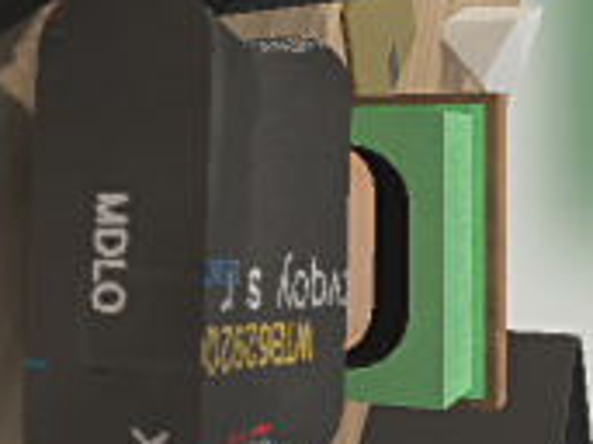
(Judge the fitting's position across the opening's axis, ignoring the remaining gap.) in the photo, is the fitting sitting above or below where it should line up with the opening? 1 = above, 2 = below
1
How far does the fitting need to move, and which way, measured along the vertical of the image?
1.7 mm toward the bottom
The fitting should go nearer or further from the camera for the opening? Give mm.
Further, 4.1 mm.
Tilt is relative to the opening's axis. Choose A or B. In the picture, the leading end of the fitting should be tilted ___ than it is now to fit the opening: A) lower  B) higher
B
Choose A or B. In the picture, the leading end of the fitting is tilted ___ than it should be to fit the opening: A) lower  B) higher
A
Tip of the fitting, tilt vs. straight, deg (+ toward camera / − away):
3°
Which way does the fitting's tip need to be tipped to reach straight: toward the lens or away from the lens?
Away from the lens, by 3°.
